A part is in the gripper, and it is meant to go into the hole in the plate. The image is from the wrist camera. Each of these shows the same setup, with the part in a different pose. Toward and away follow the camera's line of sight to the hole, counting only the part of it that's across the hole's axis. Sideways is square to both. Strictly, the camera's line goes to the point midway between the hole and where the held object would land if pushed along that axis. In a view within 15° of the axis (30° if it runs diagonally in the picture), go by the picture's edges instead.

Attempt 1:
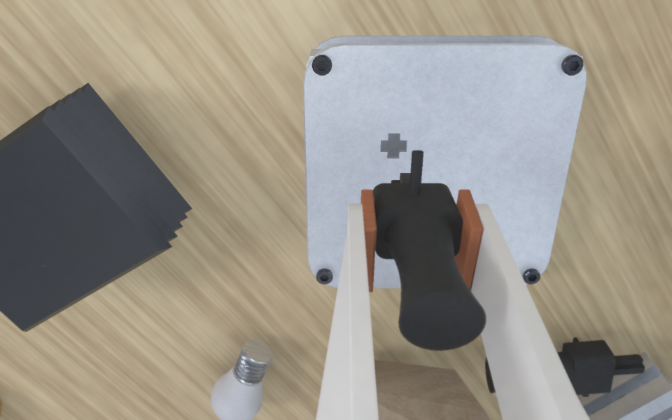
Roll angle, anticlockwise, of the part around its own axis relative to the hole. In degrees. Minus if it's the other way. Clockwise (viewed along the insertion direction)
0.0
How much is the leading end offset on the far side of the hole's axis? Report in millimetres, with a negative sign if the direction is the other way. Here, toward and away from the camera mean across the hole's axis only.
0
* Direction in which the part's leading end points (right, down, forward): [0.00, -0.45, 0.89]

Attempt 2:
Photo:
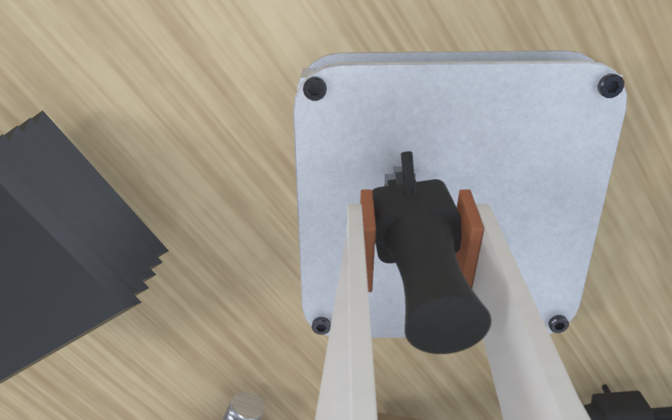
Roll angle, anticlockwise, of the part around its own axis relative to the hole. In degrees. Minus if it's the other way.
7.5
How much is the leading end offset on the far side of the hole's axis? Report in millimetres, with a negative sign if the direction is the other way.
0
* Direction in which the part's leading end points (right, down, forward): [-0.03, -0.47, 0.88]

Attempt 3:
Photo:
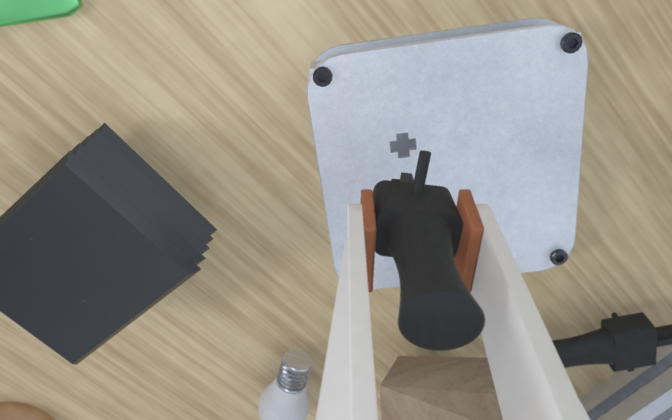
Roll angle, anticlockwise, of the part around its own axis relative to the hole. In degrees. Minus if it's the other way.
-14.4
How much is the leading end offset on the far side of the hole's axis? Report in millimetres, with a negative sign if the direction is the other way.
-2
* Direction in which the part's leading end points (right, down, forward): [0.00, -0.45, 0.89]

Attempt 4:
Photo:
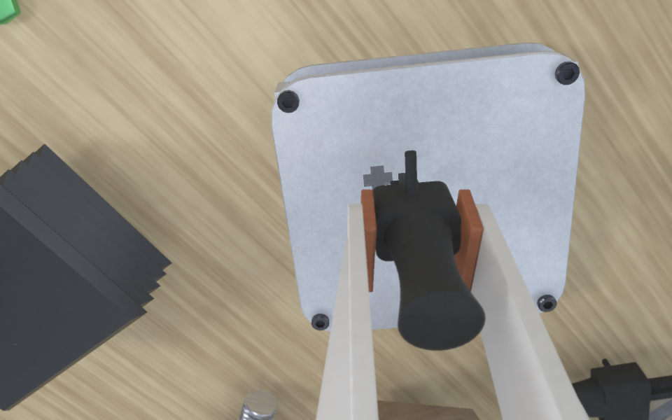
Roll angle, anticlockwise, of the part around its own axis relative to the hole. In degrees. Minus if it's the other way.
-0.8
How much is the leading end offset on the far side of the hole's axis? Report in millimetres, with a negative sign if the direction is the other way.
-2
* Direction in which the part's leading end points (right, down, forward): [0.00, -0.45, 0.89]

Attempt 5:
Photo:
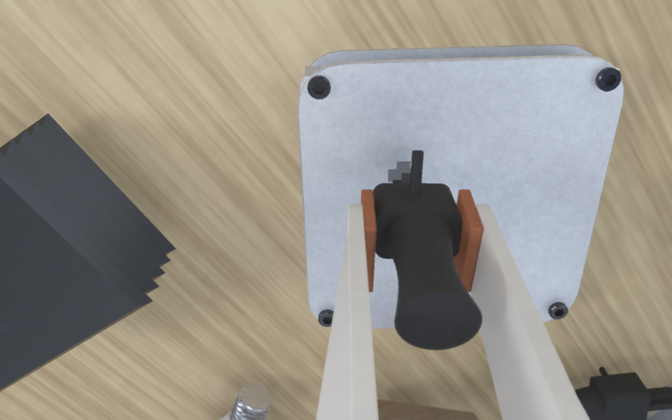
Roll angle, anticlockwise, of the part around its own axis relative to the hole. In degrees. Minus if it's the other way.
-1.2
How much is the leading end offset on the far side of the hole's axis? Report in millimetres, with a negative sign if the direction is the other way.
0
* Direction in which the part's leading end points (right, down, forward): [0.02, -0.45, 0.89]

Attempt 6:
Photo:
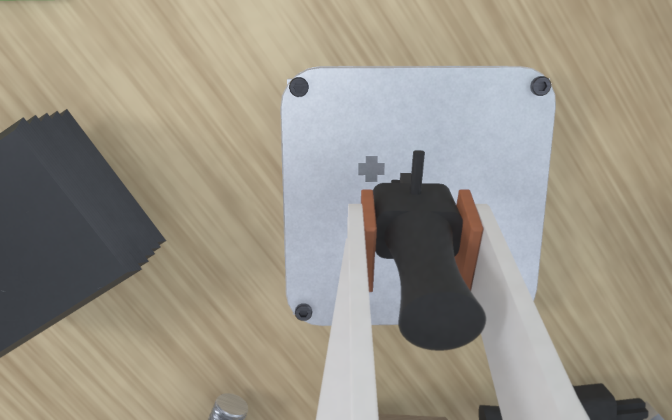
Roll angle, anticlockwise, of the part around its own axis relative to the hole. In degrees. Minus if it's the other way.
-1.1
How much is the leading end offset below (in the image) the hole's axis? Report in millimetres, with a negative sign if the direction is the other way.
-1
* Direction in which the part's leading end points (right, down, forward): [0.00, -0.45, 0.89]

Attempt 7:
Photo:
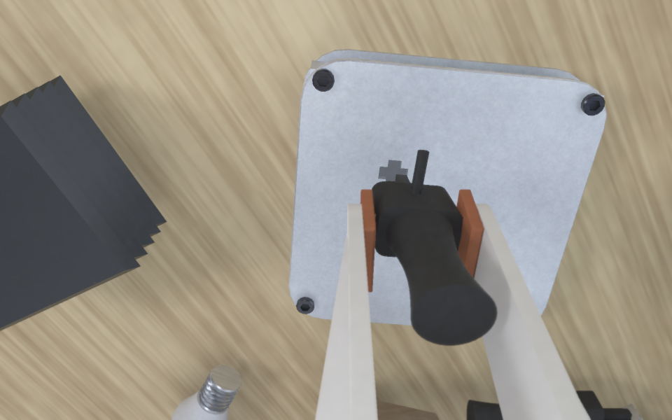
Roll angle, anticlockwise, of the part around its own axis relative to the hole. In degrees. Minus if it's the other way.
-1.2
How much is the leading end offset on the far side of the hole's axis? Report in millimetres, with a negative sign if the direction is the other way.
-2
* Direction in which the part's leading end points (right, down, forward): [-0.06, -0.42, 0.90]

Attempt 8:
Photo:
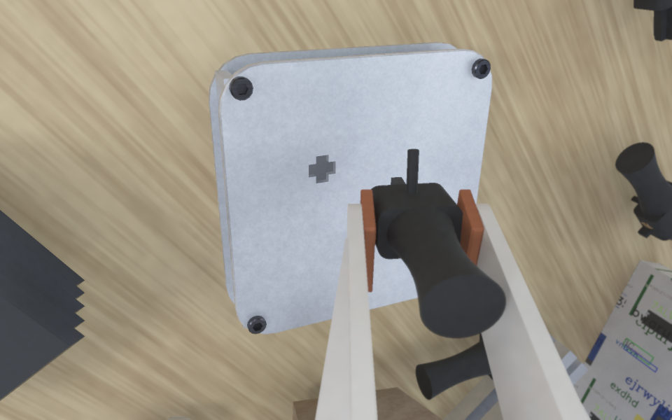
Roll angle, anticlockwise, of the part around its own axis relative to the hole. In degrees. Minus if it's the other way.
0.8
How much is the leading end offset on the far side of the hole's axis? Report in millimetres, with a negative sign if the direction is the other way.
9
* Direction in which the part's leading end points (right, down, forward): [-0.10, -0.38, 0.92]
